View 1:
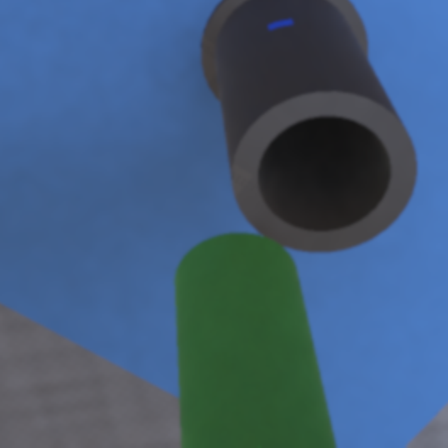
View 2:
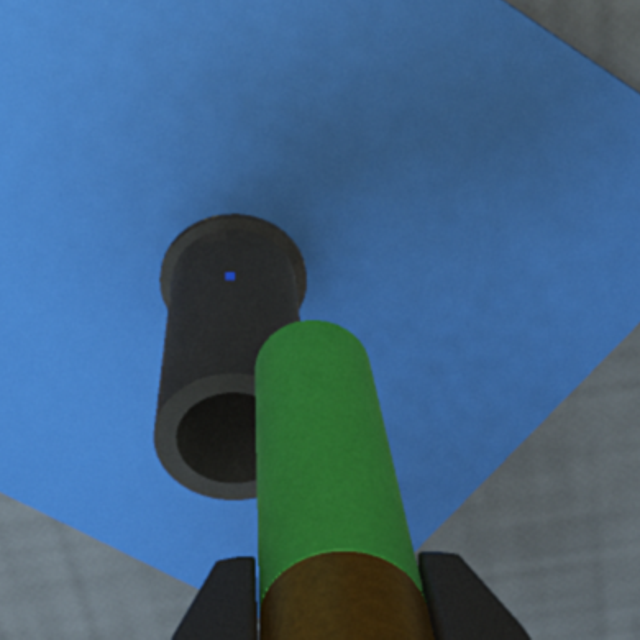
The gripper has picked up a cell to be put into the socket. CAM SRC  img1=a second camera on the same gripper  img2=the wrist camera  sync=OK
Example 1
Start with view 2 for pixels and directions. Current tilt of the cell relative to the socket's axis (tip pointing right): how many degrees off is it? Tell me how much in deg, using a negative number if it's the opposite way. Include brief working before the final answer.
Tip at [312, 369]
30 mm back along its center line: [339, 593]
If it were straight, that would be at [344, 619]
The difference has a component of 4.0 px left
At about 11.39 px/mm, that's 4.0 / 11.39 = 0.4 mm
Its tail end leans asin(0.4 / 30) = 1° that way, so its tip points right
Answer: 1

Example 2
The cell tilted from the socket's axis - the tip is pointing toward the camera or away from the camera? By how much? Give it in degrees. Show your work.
If it were straight, the cell would be seen about 42° from end-on
It's seen about 37° from end-on
Its tail end leans 42 - 37 = 5° toward the camera, so its tip points away from the camera
Answer: Away, 5°

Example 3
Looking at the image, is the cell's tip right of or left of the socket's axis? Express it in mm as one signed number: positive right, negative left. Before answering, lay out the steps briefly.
Tip at [312, 369], socket at [233, 438]
Gap along the axis ≈ 1.7 mm
Pushed straight in, it lands at [311, 359]
Its miss has a component of 82.4 px right
Scale that way ≈ 7.79 px/mm
Offset = 82.4 / 7.79 = 10.6 mm
Answer: 10.6

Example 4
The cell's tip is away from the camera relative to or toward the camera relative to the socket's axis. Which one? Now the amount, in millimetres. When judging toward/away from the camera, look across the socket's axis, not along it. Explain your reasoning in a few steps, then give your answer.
View 2: tip at [312, 369], socket at [233, 438]
View 1: tip at [235, 278], socket at [324, 174]
Let g be the gap along the axis, d the offset away from view 2's camera, and s the offset to the right in view 2
s ≈ 10.6 mm
In view 2 it looks -7.6 mm out along the axis: 0.72 g + 0.69 d - 0.04 s = -7.6
In view 1 it looks 8.2 mm out along the axis: 0.56 g - 0.8 d - 0.22 s = 8.2
Solving: g = 1.6 mm, d = -12.1 mm
Answer: Toward, 12.1 mm
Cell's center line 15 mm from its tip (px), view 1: [250, 392]
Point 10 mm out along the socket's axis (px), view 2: [233, 507]
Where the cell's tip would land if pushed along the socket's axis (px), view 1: [234, 268]

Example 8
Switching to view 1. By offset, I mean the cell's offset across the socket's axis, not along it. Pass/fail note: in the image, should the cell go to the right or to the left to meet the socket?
To the right

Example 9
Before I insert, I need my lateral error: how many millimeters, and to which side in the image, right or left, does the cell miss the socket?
12.4 mm, left
